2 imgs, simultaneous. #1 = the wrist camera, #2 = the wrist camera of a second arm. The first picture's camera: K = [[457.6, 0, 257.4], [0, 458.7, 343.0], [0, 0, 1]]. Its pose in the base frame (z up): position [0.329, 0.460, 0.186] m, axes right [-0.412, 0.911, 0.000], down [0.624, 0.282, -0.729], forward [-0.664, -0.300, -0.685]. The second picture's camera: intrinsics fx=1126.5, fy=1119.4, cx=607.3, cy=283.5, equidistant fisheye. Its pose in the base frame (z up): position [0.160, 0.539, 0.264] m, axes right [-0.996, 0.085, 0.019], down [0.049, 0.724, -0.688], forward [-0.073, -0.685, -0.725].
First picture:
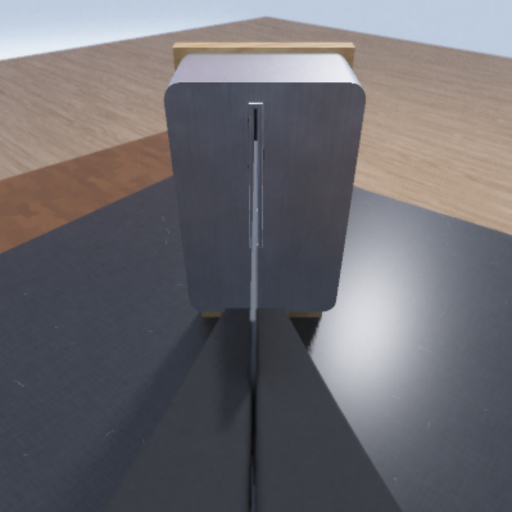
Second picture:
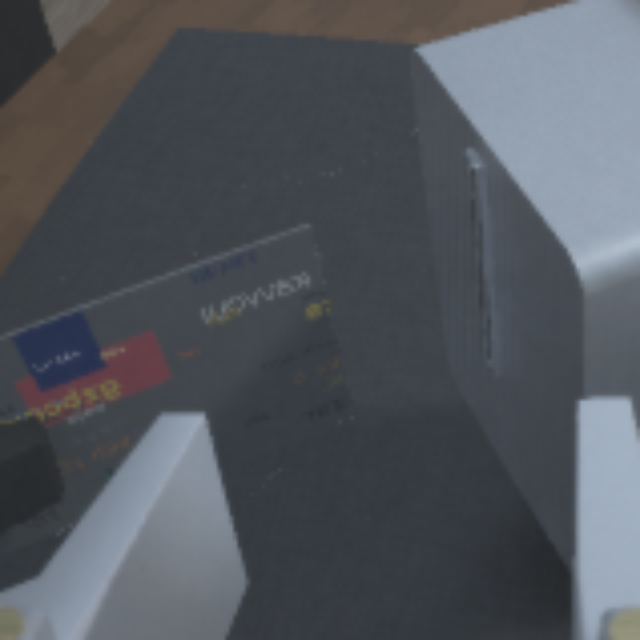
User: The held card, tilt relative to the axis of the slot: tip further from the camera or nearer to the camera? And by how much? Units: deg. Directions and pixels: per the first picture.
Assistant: 0 degrees

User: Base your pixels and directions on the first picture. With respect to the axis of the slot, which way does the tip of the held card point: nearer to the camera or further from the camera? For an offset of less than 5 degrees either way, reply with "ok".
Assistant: ok
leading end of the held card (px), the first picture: [255, 221]
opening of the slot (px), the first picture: [255, 183]
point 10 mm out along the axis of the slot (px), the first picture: [255, 195]
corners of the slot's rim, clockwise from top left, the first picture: [254, 113], [257, 113], [257, 241], [254, 241]
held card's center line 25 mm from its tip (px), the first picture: [255, 260]
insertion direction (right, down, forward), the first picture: [0.00, -0.68, 0.73]
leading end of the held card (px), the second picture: [334, 329]
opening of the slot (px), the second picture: [479, 274]
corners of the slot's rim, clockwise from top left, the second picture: [468, 170], [471, 174], [488, 362], [485, 358]
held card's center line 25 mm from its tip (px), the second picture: [209, 375]
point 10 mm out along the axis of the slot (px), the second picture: [431, 292]
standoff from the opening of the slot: 30.0 mm
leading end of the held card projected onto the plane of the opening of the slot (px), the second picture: [479, 274]
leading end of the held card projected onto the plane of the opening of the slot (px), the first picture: [256, 183]
